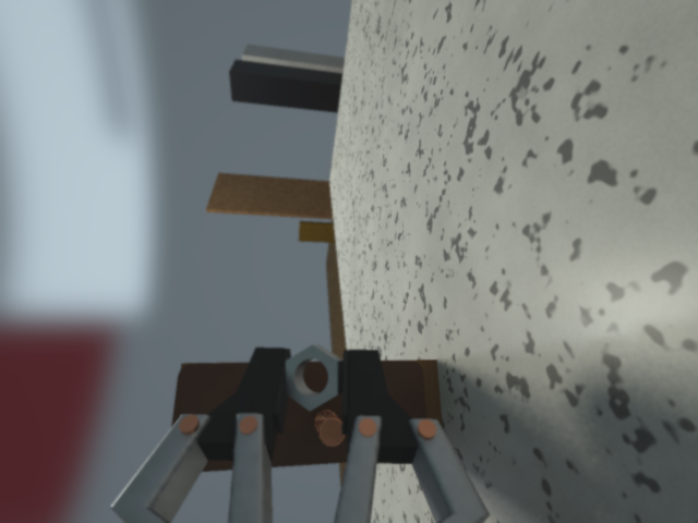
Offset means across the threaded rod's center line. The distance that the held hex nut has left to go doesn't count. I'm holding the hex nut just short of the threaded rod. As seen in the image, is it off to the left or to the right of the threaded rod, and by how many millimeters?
To the left, 7.6 mm

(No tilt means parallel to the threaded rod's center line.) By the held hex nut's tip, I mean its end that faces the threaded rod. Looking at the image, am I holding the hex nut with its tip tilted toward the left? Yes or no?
No

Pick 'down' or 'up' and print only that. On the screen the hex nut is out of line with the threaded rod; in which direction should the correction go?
down

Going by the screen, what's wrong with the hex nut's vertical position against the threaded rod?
It's high
